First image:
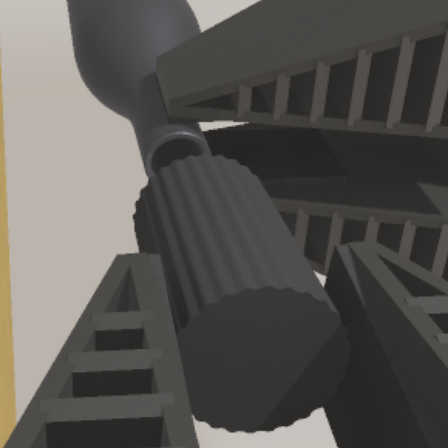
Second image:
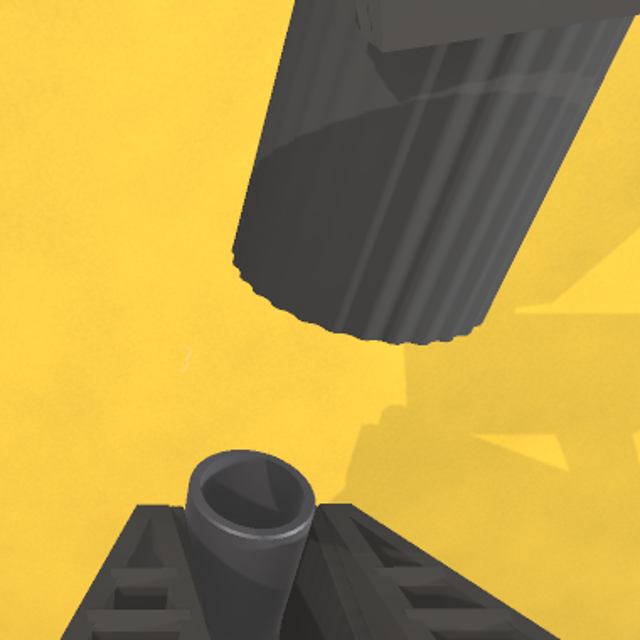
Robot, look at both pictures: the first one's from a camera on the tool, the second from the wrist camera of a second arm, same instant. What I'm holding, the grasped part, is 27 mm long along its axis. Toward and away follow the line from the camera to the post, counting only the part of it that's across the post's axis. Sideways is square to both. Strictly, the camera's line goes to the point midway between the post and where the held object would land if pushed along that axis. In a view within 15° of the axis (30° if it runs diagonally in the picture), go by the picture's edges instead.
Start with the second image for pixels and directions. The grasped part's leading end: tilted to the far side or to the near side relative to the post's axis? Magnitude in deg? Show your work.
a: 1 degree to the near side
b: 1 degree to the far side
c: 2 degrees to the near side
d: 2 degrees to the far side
Leading end at (355, 274)
10 mm back along its center line: (409, 126)
If it were straight, that would be at (396, 126)
The difference has a component of 2.4 px to the far side
At about 5.96 px/mm, that's 2.4 / 5.96 = 0.4 mm
Its tail end leans asin(0.4 / 10) = 2° that way, so its leading end points to the near side
Final answer: c
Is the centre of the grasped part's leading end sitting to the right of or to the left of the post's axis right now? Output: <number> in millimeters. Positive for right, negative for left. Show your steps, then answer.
Leading end at (355, 274), post at (252, 490)
Gap along the axis ≈ 19.7 mm
Pushed straight on, it lands at (297, 482)
Its miss has a component of 42.1 px right
Scale that way ≈ 12.86 px/mm
Offset = 42.1 / 12.86 = 3.3 mm
Final answer: 3.3
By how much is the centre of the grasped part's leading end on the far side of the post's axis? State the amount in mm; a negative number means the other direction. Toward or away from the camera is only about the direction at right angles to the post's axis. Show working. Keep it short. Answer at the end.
The second image: leading end at (355, 274), post at (252, 490)
The first image: leading end at (200, 215), post at (178, 162)
Let g be the gap along the axis, d the offset away from the second image's camera, and s the offset to the right in the second image
s ≈ 3.3 mm
In the second image it looks 15.7 mm out along the axis: 0.72 g + 0.69 d - 0.02 s = 15.7
In the first image it looks 6.9 mm out along the axis: 0.52 g - 0.56 d - 0.65 s = 6.9
Solving: g = 19.8 mm, d = 2.2 mm
Final answer: 2.2
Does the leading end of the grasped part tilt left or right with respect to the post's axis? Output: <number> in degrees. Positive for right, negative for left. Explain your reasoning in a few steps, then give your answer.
Leading end at (355, 274)
10 mm back along its center line: (409, 126)
If it were straight, that would be at (396, 126)
The difference has a component of 12.9 px right
At about 18.09 px/mm, that's 12.9 / 18.09 = 0.7 mm
Its tail end leans asin(0.7 / 10) = 4° that way, so its leading end points left
Final answer: -4
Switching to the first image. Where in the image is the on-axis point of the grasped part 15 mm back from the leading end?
(228, 285)
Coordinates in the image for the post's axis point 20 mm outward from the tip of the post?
(206, 242)
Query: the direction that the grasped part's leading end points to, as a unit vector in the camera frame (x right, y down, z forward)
[-0.02, -0.41, 0.91]
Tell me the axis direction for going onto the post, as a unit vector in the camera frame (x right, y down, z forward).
[-0.04, -0.48, 0.87]
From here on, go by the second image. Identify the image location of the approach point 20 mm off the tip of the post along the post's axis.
(301, 276)
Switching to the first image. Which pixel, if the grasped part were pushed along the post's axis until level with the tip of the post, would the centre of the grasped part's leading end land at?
(173, 140)
